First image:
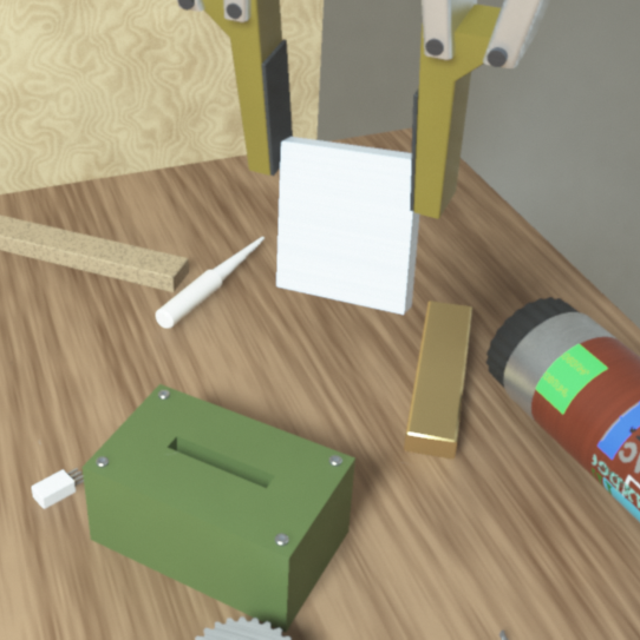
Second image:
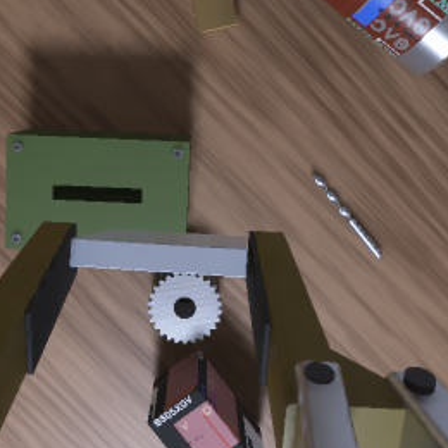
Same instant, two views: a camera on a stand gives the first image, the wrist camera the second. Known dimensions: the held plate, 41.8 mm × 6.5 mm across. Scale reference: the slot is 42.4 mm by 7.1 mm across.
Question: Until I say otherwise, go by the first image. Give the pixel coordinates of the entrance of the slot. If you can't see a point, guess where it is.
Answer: (220, 461)
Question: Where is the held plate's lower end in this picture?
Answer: (342, 296)
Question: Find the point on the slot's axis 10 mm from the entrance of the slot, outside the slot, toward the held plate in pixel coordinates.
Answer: (220, 441)
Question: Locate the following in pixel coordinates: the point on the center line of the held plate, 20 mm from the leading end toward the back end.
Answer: (346, 235)
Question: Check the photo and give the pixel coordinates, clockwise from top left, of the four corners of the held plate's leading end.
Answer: (276, 286), (285, 280), (411, 307), (403, 314)
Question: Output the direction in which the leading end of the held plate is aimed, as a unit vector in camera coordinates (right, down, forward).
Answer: [0.02, 0.92, 0.39]
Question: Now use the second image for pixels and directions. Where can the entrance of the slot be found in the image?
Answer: (97, 194)
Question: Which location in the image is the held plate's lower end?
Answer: (180, 243)
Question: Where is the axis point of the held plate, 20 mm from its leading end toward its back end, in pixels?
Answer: (172, 248)
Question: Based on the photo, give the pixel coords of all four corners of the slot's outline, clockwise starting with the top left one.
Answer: (52, 184), (142, 188), (142, 203), (52, 199)
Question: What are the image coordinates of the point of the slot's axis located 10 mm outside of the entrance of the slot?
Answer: (93, 198)
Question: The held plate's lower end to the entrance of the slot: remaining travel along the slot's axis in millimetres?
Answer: 88.8 mm
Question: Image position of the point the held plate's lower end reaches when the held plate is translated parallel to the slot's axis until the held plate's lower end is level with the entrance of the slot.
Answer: (187, 191)
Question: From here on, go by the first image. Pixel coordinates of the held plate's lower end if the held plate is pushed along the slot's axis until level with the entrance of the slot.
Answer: (327, 497)
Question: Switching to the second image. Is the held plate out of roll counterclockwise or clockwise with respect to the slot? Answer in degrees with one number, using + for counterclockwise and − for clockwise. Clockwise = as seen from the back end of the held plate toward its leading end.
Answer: 0.0
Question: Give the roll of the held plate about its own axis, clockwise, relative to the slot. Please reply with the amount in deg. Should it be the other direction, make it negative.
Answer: 0.0
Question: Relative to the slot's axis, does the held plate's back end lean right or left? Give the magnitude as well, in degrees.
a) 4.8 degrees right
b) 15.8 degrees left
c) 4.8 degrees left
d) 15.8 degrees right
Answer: c
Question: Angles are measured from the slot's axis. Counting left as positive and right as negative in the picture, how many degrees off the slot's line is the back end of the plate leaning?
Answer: 4.8°
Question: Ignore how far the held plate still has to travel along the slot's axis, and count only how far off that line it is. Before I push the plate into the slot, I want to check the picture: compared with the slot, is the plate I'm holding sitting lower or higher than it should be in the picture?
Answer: higher
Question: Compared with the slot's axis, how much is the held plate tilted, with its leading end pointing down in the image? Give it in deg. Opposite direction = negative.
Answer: 11.5
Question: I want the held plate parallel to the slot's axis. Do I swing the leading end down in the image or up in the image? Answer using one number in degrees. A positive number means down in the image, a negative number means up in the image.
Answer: -11.5
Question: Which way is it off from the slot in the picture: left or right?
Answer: Right
